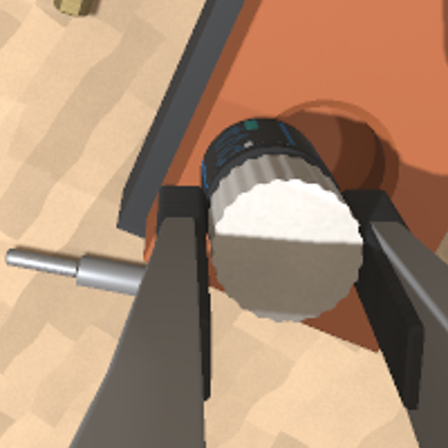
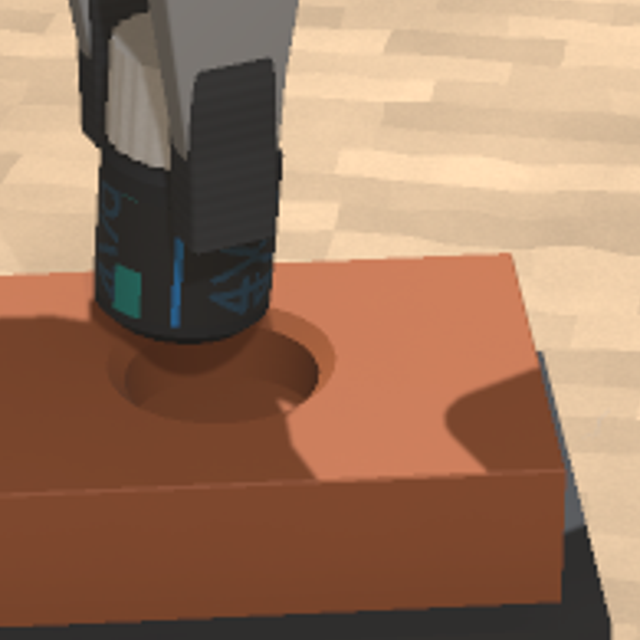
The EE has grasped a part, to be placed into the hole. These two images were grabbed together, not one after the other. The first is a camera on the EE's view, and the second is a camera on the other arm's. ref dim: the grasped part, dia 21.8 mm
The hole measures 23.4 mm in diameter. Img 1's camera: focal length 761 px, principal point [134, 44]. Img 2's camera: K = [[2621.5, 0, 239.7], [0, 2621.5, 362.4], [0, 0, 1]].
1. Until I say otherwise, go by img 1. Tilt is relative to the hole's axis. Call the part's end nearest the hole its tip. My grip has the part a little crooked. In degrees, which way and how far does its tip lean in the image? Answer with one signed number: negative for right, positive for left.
3°
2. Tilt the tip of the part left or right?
Right
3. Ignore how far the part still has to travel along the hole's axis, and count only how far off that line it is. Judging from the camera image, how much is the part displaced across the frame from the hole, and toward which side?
11 mm toward the left
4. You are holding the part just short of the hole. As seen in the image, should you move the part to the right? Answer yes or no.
Yes
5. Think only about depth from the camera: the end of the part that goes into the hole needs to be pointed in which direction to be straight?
Toward the camera
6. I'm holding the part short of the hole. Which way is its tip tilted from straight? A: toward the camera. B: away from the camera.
B
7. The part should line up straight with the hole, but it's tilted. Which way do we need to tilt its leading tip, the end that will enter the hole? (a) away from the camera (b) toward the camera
b
